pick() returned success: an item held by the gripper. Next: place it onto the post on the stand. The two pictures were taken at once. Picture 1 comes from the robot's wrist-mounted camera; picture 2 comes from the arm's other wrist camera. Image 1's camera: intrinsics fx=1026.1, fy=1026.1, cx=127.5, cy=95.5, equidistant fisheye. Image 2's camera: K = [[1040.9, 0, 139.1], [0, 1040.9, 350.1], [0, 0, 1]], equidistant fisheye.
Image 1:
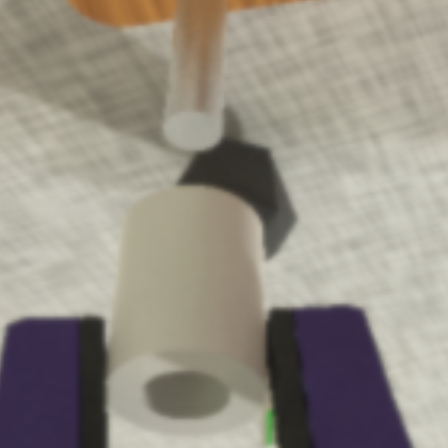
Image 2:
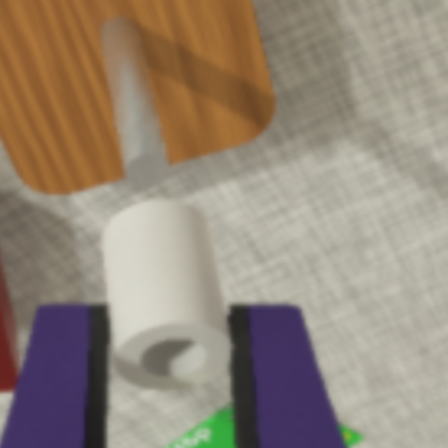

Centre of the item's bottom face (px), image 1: x=191, y=232
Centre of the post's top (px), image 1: x=192, y=131
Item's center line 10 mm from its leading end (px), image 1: x=188, y=315
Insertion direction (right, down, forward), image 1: [0.10, -0.71, 0.70]
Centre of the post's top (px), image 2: x=147, y=171
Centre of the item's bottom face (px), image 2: x=156, y=235
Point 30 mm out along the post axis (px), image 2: x=182, y=340
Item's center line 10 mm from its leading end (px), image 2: x=165, y=298
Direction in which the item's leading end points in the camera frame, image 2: [-0.09, -0.82, 0.57]
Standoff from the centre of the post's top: 12.9 mm
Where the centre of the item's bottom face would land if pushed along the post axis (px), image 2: x=143, y=169
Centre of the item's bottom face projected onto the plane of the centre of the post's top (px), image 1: x=198, y=134
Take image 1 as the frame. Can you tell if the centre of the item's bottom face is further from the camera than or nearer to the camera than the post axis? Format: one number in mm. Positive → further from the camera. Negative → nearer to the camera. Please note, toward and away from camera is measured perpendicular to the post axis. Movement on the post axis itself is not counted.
0.4
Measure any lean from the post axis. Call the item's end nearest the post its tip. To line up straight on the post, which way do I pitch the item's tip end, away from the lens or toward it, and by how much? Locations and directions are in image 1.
Toward the lens, 5°
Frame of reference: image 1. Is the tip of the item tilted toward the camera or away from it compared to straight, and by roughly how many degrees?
Away from the camera, 5°
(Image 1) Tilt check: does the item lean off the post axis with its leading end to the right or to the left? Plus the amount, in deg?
2 deg left
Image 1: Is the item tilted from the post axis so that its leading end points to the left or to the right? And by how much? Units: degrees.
2 deg left
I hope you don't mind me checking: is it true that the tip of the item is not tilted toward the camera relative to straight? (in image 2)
No
